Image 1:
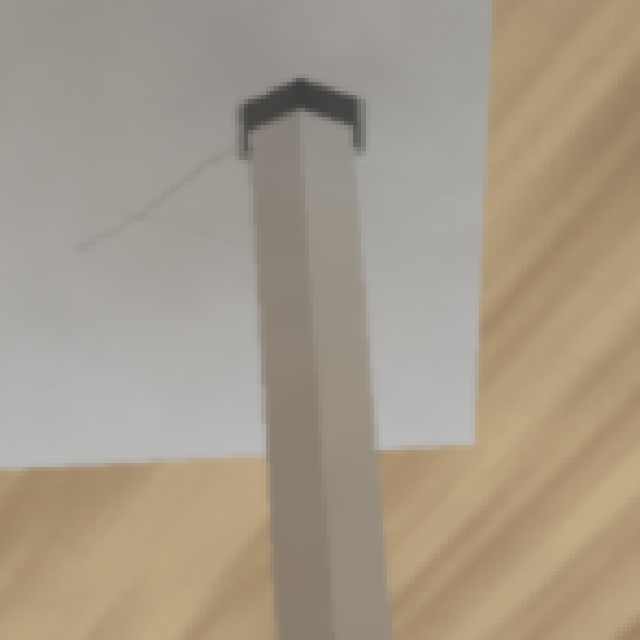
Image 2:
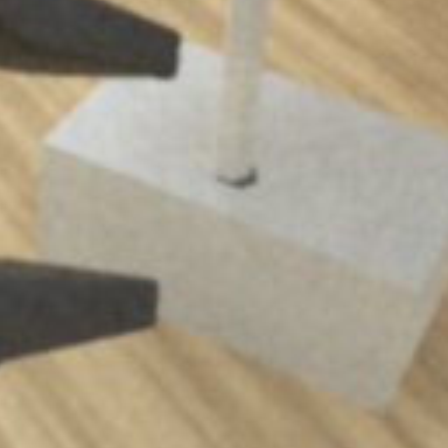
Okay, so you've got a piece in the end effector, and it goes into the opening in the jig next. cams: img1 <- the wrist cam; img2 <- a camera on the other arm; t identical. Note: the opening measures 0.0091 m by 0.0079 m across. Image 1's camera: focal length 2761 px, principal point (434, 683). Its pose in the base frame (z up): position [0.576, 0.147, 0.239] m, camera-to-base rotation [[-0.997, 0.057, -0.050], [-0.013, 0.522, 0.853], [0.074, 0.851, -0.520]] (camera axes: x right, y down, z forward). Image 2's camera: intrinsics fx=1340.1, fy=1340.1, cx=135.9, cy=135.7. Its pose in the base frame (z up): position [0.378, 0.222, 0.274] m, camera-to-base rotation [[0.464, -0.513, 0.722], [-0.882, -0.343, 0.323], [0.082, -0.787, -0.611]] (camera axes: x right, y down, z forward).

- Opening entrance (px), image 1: (301, 129)
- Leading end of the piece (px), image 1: (301, 149)
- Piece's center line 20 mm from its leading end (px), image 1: (317, 388)
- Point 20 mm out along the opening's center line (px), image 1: (317, 361)
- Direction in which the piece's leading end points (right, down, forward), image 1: [-0.07, -0.87, 0.49]
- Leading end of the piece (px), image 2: (230, 168)
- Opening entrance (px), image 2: (237, 172)
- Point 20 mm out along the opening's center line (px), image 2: (251, 90)
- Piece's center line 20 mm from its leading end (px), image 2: (240, 84)
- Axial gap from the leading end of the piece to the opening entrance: 0.3 mm
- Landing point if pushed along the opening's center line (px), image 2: (230, 169)
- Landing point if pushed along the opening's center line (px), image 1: (301, 145)
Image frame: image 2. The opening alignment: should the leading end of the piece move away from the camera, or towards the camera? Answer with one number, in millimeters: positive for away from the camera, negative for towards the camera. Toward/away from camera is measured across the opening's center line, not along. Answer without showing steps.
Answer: -0.6
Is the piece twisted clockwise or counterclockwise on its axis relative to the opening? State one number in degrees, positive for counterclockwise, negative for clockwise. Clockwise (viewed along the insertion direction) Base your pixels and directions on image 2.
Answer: +1
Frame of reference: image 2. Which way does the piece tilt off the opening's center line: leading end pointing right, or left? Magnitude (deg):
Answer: 2° right
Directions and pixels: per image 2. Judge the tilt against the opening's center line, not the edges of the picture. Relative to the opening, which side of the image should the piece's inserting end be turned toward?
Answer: Left
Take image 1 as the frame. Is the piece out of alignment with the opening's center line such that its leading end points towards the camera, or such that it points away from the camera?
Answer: Towards
